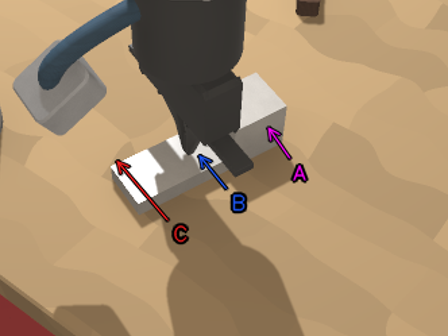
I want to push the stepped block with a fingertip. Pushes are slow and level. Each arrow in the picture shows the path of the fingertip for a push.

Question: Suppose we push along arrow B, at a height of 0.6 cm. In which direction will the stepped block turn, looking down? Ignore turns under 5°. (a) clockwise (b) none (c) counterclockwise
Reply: a
